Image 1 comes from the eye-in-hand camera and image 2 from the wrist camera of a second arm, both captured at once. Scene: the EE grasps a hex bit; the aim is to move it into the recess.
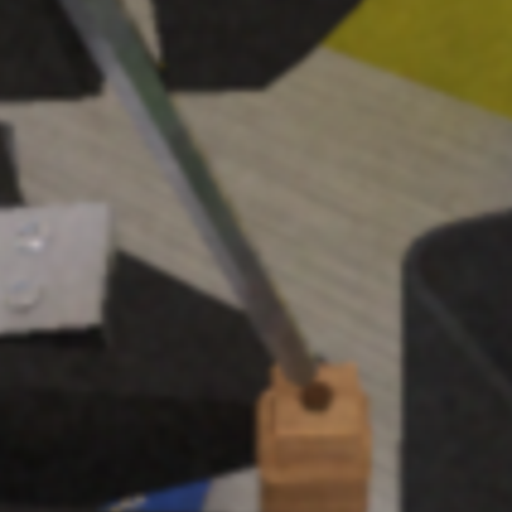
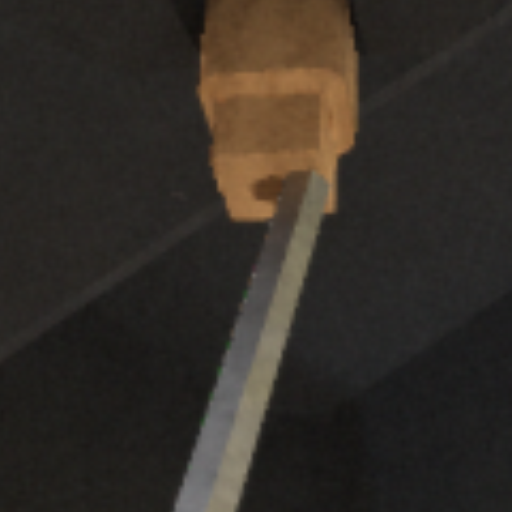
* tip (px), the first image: (303, 371)
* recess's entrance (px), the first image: (316, 396)
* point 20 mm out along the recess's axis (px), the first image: (320, 280)
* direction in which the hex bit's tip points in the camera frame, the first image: [0.12, 0.59, 0.80]
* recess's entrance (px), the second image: (274, 189)
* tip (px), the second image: (306, 184)
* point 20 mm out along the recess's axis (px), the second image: (259, 440)
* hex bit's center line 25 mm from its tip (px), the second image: (218, 465)
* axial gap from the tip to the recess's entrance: 1 mm
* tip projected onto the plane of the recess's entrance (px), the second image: (307, 178)
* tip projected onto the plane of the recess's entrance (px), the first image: (303, 374)
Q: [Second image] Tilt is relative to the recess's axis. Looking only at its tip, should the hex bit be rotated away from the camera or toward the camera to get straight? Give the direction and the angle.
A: Toward the camera, 12°
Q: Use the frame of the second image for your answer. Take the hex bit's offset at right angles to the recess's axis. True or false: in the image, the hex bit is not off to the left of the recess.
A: True
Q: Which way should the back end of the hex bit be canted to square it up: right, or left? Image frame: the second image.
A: It should be canted right.
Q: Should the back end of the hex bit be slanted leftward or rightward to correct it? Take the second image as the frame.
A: It should be slanted rightward.
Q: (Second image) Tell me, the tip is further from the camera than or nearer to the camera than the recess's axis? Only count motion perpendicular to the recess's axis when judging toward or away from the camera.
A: nearer
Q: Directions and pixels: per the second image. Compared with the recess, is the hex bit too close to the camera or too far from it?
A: Too close
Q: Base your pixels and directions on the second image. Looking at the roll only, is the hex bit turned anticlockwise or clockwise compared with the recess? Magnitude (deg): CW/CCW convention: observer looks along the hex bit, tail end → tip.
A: Hard to tell from this view: probably between 32 degrees clockwise and 2 degrees clockwise. I'd look again from closer, or from another side.
